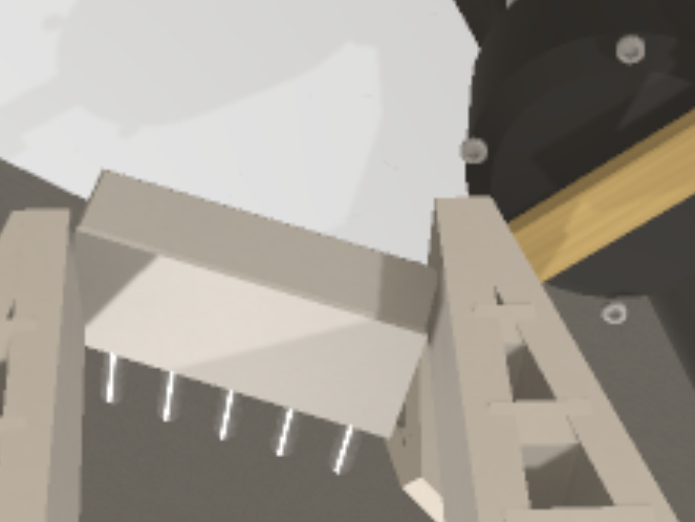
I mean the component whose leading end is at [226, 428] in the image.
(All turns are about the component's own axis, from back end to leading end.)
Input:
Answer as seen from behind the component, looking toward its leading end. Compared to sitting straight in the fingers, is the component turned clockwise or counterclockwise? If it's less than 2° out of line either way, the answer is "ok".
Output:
Clockwise

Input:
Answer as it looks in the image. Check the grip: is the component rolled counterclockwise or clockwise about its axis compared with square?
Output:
Clockwise

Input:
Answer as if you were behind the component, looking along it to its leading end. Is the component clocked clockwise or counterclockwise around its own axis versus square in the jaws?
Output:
Clockwise

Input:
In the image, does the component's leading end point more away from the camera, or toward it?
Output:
Away

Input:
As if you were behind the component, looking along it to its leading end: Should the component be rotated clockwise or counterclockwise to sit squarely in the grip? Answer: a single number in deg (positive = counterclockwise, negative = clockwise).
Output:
17
